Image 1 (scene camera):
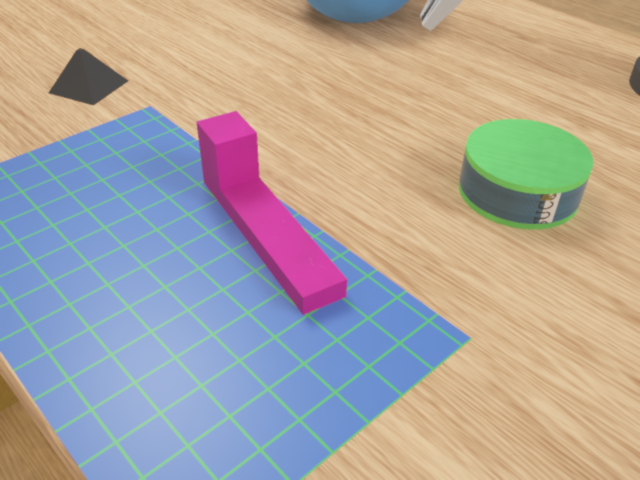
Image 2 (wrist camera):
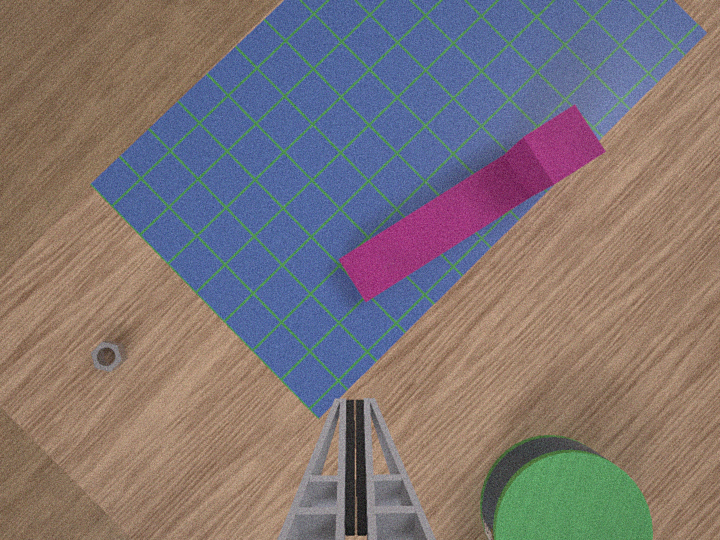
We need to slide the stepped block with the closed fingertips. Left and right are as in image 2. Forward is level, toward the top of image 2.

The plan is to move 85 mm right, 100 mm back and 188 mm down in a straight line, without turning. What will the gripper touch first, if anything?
The can
